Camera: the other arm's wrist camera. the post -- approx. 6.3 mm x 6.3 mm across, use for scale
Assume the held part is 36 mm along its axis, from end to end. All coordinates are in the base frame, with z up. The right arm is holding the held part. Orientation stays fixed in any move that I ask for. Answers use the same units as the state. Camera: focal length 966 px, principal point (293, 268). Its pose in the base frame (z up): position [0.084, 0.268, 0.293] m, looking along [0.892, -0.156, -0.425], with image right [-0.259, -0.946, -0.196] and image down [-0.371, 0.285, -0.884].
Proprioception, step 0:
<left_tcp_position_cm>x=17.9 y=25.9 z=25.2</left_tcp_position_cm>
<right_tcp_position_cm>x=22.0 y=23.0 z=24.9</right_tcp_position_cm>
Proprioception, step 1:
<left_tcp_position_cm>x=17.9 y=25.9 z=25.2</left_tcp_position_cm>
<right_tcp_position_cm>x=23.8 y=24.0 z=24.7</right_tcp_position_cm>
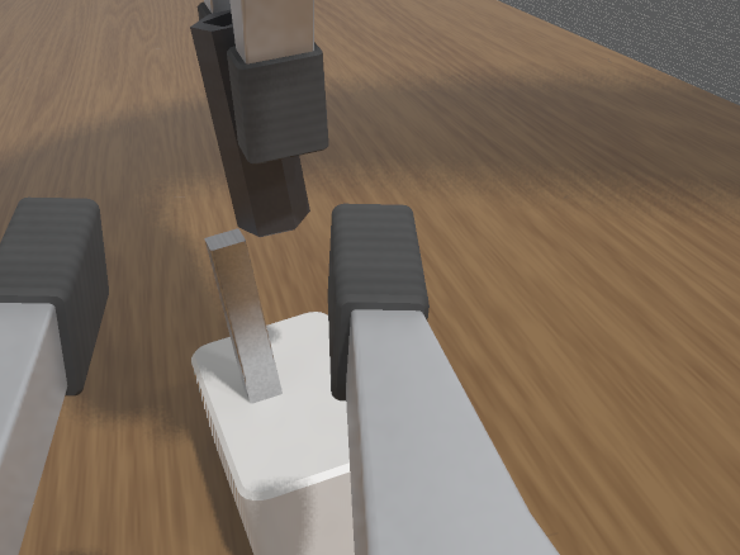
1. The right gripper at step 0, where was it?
x=22.0 y=23.0 z=24.9
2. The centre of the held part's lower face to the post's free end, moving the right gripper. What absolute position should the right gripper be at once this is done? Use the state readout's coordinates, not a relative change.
x=23.9 y=24.9 z=24.6
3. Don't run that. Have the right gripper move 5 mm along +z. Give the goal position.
x=23.8 y=24.0 z=25.2
